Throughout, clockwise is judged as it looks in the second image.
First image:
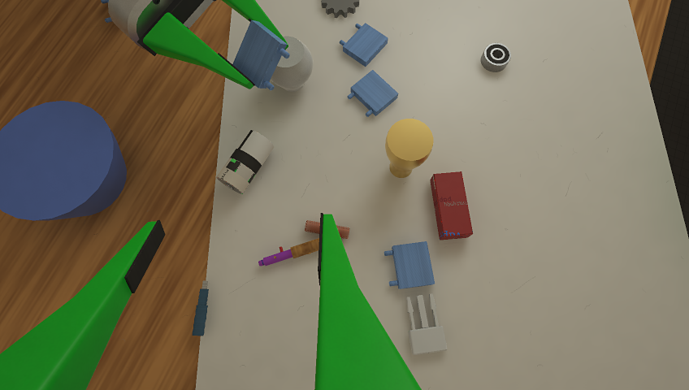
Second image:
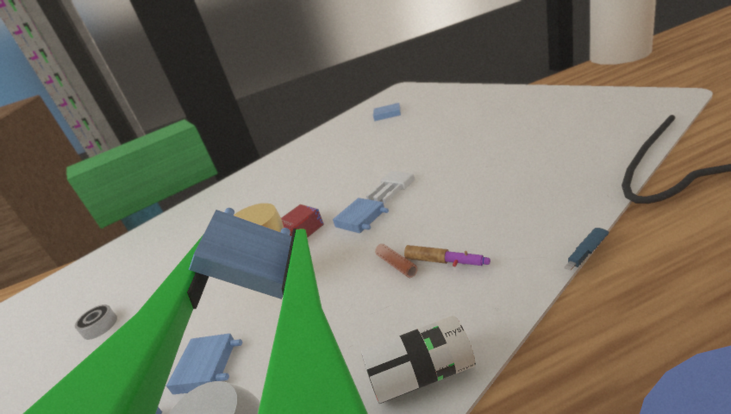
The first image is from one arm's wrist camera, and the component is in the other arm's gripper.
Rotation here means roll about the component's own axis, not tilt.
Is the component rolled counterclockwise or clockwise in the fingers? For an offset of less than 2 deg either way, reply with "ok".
clockwise
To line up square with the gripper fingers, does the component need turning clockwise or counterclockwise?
counterclockwise
